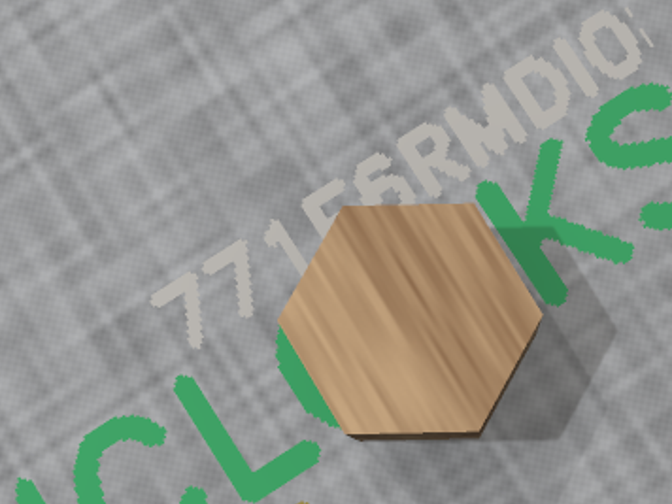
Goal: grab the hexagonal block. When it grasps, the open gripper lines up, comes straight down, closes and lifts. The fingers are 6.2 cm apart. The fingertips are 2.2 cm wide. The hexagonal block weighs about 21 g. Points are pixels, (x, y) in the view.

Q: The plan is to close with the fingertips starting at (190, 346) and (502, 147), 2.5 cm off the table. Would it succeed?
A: Yes
